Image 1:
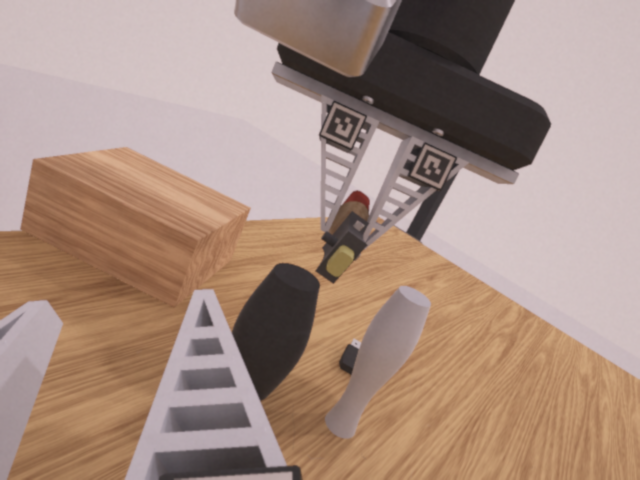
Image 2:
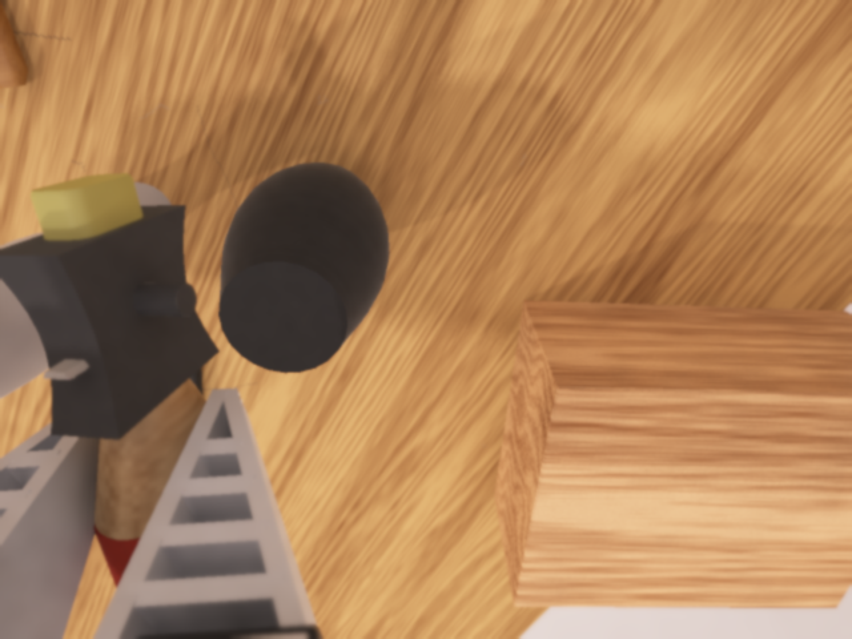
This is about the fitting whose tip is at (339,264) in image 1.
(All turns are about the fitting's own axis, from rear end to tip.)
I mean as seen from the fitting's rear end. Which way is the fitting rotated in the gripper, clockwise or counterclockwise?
counterclockwise
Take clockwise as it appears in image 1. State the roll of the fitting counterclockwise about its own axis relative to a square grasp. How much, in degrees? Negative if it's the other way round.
-13
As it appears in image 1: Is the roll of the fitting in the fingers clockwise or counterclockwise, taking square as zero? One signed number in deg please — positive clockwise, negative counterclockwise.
+13
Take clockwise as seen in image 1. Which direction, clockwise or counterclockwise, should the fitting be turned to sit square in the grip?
counterclockwise
